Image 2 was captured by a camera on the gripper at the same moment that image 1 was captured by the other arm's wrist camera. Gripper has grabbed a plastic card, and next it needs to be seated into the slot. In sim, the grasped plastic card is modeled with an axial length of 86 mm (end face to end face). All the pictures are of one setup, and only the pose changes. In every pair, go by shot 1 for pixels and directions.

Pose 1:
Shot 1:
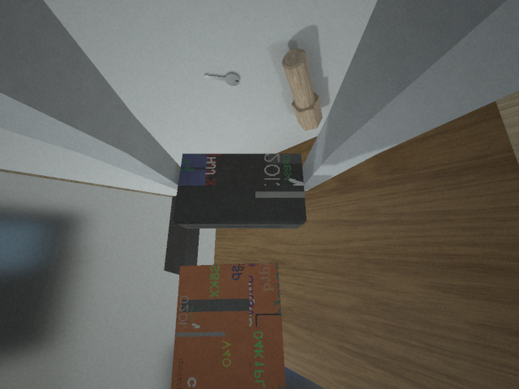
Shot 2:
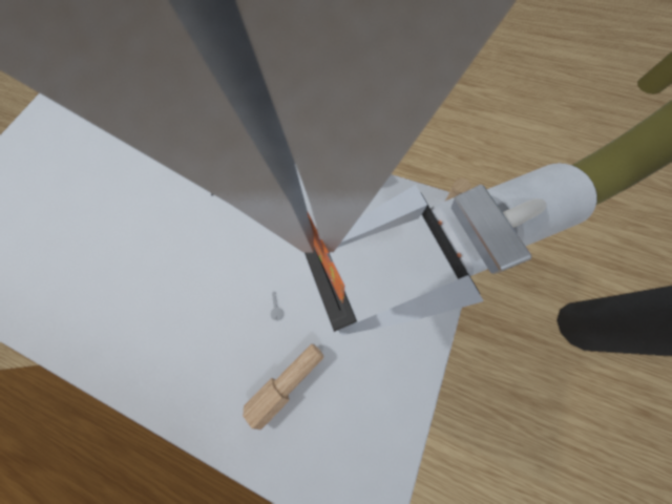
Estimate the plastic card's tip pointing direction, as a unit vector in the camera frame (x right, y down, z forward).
[-0.04, -0.96, 0.29]

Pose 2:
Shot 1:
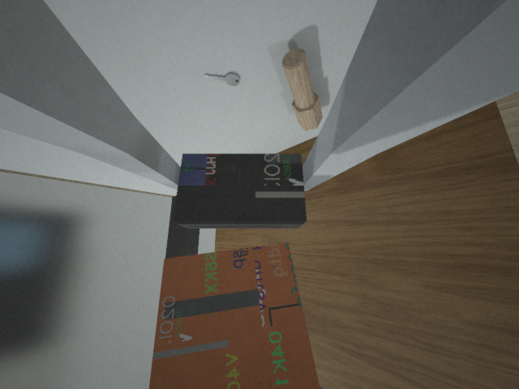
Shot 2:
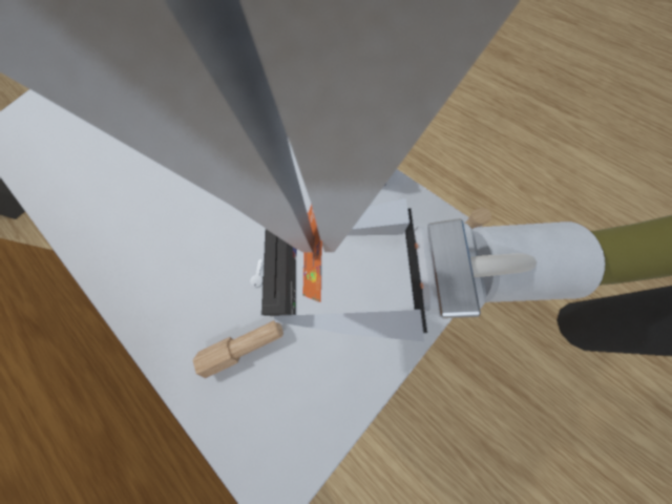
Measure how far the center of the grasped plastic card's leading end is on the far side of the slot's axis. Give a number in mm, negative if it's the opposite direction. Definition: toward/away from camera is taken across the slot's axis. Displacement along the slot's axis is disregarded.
-24.2
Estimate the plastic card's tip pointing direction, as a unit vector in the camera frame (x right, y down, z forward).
[-0.14, -0.84, 0.52]
